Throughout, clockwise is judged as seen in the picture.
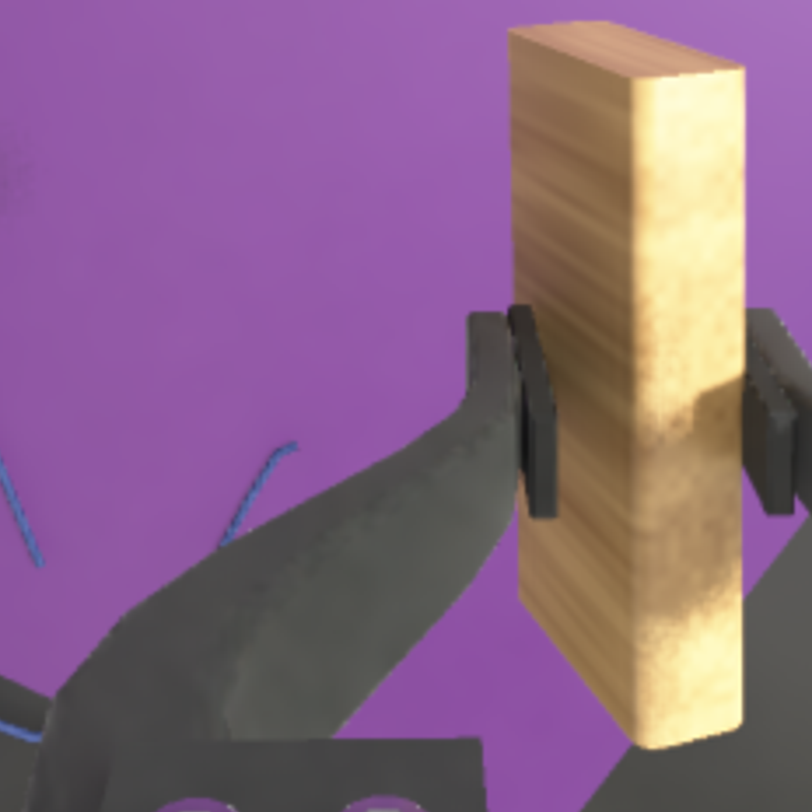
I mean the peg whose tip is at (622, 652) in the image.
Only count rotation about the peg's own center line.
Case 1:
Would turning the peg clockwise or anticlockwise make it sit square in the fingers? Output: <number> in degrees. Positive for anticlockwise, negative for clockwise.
-19
